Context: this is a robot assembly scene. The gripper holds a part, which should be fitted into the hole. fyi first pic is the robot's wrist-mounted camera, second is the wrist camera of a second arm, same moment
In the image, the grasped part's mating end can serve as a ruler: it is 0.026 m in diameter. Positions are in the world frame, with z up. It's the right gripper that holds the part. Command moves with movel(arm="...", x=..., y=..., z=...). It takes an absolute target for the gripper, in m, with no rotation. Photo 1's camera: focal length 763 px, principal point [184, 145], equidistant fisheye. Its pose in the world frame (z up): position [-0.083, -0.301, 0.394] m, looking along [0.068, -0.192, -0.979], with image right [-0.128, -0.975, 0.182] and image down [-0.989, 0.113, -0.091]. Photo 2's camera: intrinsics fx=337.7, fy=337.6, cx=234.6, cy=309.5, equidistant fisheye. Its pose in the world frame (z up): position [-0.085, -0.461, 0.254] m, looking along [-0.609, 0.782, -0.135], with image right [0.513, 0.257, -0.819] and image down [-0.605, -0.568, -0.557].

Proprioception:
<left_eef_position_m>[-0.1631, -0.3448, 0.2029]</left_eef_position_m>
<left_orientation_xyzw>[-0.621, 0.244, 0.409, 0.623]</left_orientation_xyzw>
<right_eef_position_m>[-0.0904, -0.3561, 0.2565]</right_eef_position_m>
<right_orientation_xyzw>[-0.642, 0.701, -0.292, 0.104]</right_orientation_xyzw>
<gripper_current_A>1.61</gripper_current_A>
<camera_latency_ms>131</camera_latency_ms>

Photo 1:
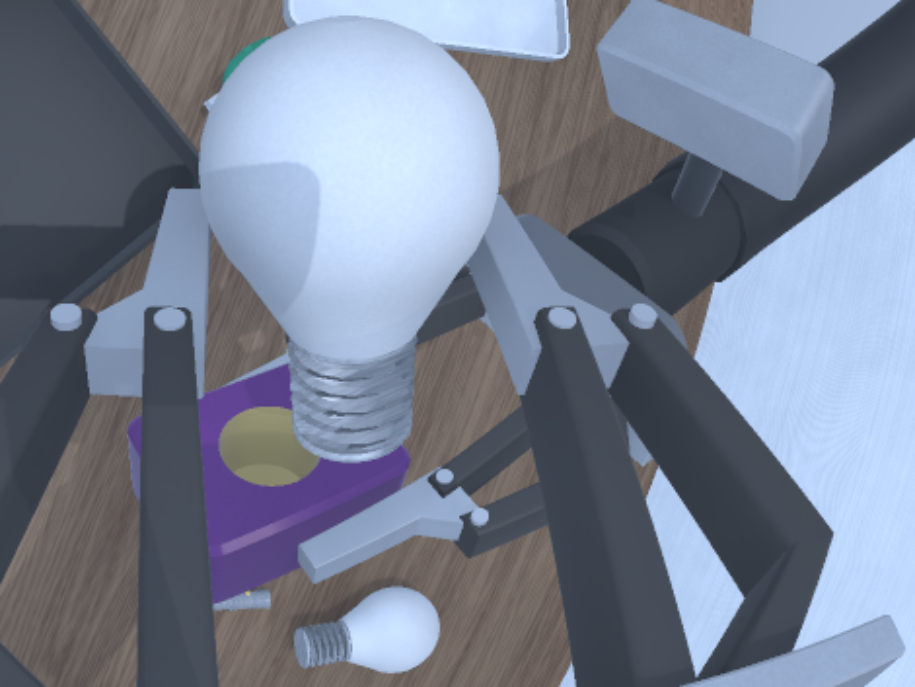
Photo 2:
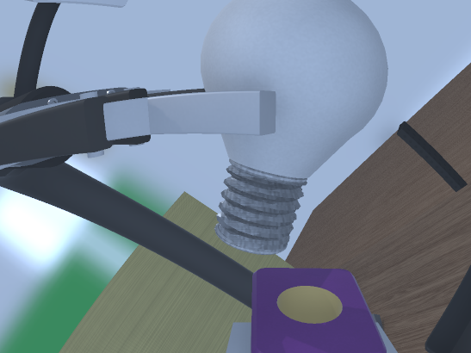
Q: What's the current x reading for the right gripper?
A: -0.0904 m
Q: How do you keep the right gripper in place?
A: movel(arm="right", x=-0.0904, y=-0.3561, z=0.2565)
